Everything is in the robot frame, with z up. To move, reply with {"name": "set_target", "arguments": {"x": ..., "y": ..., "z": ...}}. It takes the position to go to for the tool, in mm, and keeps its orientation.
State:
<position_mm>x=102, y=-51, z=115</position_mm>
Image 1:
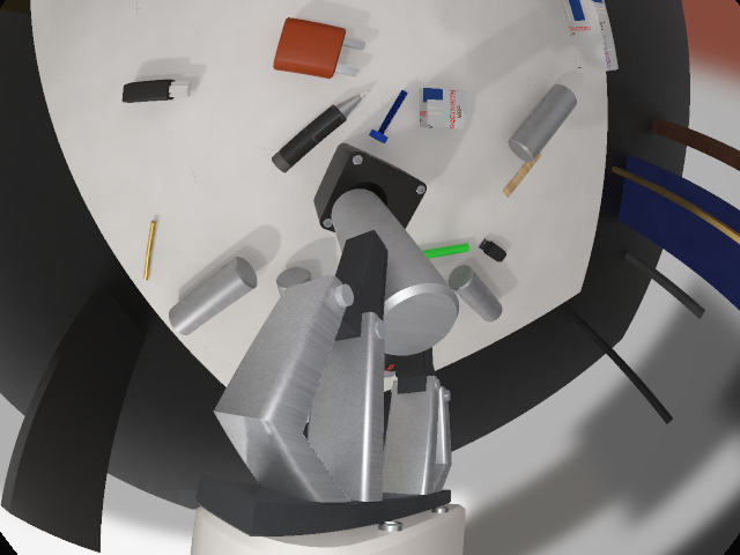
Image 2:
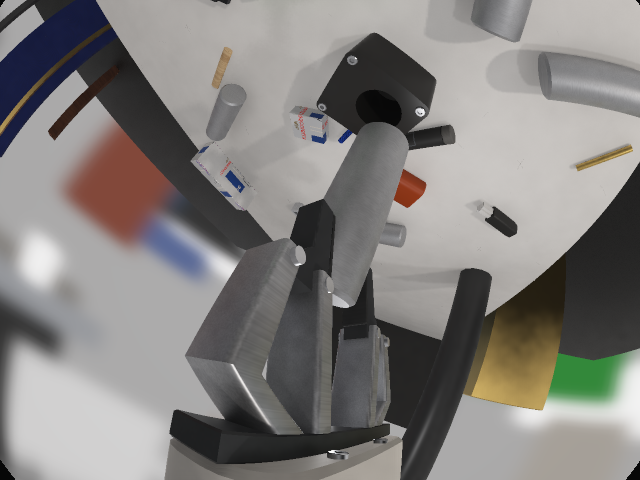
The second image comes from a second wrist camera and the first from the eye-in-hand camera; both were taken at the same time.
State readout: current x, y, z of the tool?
x=102, y=-51, z=115

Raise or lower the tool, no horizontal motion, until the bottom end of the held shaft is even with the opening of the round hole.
{"name": "set_target", "arguments": {"x": 102, "y": -51, "z": 91}}

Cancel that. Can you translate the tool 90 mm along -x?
{"name": "set_target", "arguments": {"x": 12, "y": -51, "z": 115}}
